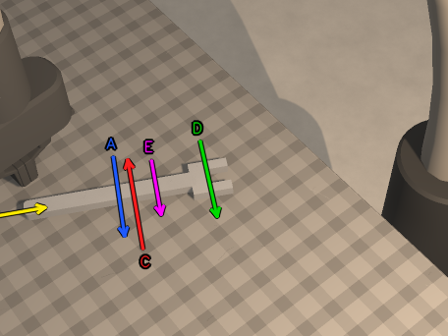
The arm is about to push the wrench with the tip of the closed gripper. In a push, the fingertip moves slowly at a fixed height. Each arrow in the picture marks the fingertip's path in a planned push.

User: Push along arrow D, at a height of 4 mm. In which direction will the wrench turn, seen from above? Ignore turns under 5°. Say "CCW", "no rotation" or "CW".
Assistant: CW
